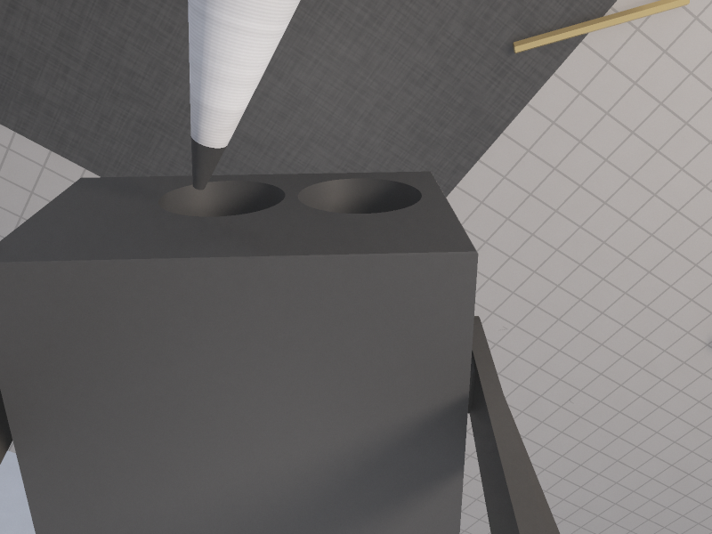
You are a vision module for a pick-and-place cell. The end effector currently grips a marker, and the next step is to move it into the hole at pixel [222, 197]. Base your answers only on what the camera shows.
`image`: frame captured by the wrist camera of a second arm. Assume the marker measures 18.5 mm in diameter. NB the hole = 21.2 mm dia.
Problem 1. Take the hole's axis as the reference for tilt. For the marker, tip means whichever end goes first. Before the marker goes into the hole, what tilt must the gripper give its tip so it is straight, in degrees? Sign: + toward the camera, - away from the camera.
+14.8°
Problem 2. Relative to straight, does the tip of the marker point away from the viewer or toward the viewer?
away
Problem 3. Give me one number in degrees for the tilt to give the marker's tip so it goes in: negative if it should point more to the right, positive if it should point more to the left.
-15.9°
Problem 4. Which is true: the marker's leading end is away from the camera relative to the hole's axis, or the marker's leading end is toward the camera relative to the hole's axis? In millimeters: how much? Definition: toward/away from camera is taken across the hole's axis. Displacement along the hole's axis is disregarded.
7.8 mm toward
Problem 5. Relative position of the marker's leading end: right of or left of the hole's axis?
left
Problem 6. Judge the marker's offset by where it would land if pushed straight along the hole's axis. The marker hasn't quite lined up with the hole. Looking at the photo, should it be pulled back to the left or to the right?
It should be pulled back to the right.
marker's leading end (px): (198, 186)
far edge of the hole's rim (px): (220, 181)
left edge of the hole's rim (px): (158, 201)
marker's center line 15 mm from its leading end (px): (218, 98)
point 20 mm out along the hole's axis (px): (212, 76)
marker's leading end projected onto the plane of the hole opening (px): (201, 212)
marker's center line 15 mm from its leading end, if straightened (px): (189, 88)
